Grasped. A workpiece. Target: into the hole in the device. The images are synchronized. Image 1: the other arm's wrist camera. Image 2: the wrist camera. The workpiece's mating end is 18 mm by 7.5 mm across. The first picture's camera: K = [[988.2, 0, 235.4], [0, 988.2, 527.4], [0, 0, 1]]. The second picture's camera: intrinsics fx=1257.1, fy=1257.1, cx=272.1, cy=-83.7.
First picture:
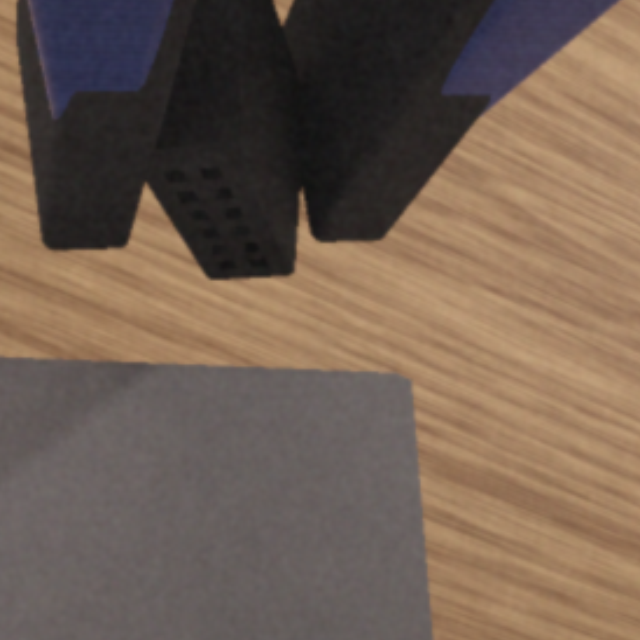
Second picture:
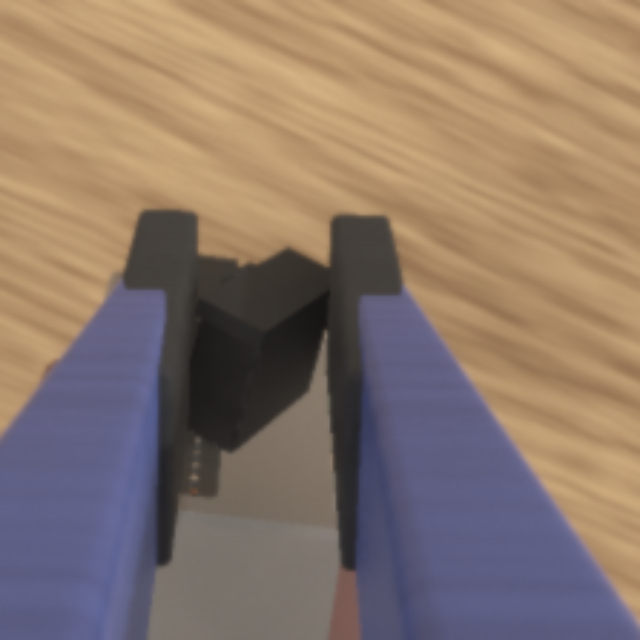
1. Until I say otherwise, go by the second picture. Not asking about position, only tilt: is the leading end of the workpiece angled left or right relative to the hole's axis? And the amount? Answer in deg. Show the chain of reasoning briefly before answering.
Leading end at x=244, y=406
10 mm back along its center line: x=266, y=323
If it were straight, that would be at x=255, y=321
The difference has a component of 11.4 px right
At about 9.28 px/mm, that's 11.4 / 9.28 = 1.2 mm
Its tail end leans asin(1.2 / 10) = 7° that way, so its leading end points left
=> 7° left

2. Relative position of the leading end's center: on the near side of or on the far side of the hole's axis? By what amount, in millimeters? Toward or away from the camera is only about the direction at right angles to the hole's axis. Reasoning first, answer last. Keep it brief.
The second picture: leading end at x=244, y=406, hole at x=187, y=445
The first picture: leading end at x=220, y=223, hole at x=130, y=416
Let g be the gap along the axis, d the offset away from the second picture's camera, and s the offset to the right in the second picture
s ≈ 5.8 mm
In the second picture it looks 4.6 mm out along the axis: 0.84 g + 0.54 d - 0.01 s = 4.6
In the first picture it looks 13.8 mm out along the axis: 0.95 g - 0.3 d - 0.03 s = 13.8
Solving: g = 11.7 mm, d = -9.6 mm
=> 9.6 mm to the near side

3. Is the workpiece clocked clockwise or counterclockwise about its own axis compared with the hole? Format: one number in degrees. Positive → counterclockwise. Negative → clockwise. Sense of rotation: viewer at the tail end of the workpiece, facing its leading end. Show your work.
Across its leading end, its midline runs from x=215, y=390 to x=273, y=422
Matched to the hole, that would run from x=210, y=398 to x=277, y=414
So it's rolled about 29° clockwise
=> -29

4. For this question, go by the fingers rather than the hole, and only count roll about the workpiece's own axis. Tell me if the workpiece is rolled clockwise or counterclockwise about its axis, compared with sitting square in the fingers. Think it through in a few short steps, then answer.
Across its leading end, its midline runs from x=215, y=390 to x=273, y=422
Square in the fingers, that would run from x=210, y=398 to x=277, y=414
So it's rolled about 29° clockwise
=> clockwise

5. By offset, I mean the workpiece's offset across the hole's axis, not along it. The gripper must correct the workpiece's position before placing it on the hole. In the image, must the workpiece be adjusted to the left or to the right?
To the left

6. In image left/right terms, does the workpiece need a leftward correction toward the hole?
Yes
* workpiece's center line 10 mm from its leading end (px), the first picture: x=230, y=100
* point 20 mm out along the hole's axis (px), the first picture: x=124, y=182
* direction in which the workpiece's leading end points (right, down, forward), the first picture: [-0.08, 0.98, -0.21]
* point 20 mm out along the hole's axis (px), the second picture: x=208, y=288
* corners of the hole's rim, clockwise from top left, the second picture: x=160, y=398, x=225, y=406, x=218, y=498, x=145, y=490
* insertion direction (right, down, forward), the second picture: [-0.13, 0.98, 0.17]
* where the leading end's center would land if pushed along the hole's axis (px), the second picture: x=230, y=502
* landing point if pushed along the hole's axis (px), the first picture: x=227, y=377

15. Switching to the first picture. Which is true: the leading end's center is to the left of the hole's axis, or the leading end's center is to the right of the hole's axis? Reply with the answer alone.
right
